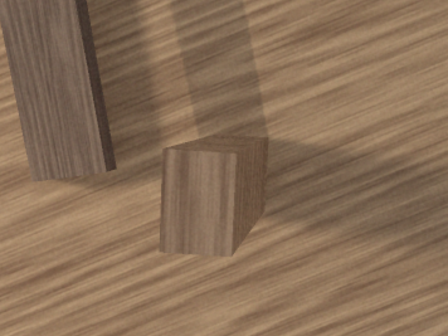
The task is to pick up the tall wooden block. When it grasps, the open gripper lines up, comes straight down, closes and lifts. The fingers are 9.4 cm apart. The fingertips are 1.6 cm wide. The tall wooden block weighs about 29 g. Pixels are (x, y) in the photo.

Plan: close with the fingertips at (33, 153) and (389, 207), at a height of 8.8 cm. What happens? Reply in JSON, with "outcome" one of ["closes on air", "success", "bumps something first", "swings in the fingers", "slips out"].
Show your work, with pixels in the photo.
Way in: clear.
The fingers overlap it by 0.7 cm from their tips.
Width at the pads: 1.8 cm
Once gripped, the pads press on it head-on.
Weight: about 29 g
Center of mass: (222, 185), 0.7 cm horizontally from the middle of where it's gripped
The pads can hold that.
Answer: {"outcome": "success"}
